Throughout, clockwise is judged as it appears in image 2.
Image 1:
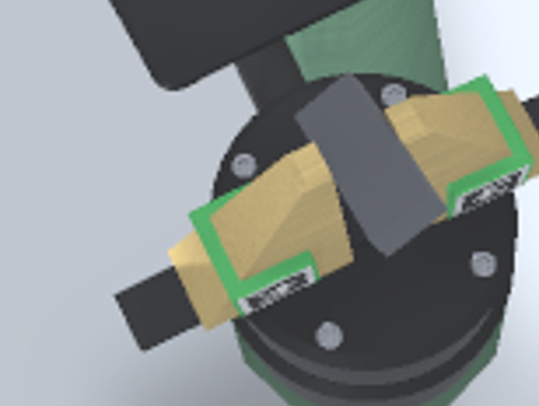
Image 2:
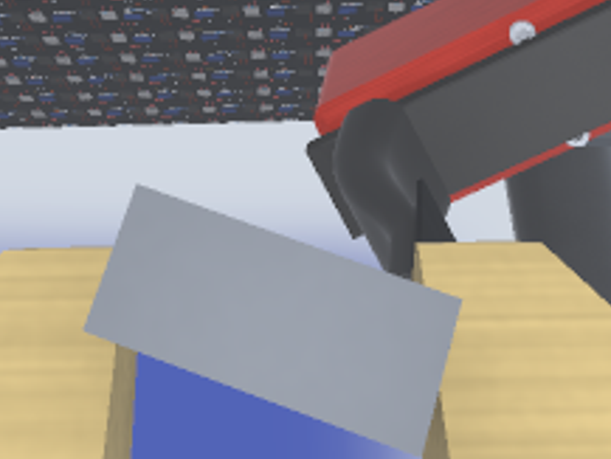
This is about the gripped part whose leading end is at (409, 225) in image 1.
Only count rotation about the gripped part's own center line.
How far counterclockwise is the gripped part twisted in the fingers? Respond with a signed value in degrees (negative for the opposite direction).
-19.6

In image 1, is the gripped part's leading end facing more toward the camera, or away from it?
toward

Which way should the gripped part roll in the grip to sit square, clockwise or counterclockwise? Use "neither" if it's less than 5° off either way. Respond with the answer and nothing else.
counterclockwise
